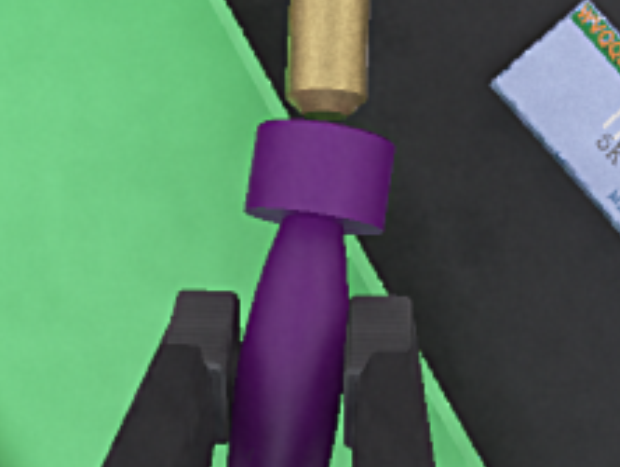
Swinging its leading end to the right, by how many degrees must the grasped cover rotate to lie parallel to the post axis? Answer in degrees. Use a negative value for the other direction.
-6.6
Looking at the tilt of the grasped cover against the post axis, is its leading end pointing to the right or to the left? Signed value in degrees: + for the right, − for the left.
6.6
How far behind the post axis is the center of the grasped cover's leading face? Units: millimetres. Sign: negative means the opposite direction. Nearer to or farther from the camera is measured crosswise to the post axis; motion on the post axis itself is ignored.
2.2
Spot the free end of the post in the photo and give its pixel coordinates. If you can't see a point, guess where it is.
(325, 115)
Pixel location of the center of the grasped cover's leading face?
(326, 135)
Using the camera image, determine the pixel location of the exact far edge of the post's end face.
(325, 120)
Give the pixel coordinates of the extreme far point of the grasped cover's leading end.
(325, 148)
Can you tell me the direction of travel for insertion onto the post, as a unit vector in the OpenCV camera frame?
[0.02, -0.99, 0.17]
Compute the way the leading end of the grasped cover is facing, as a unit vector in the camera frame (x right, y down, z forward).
[0.14, -0.98, 0.17]
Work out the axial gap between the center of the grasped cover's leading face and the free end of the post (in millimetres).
1.8 mm
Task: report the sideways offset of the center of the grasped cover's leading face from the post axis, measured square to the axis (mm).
2.2 mm
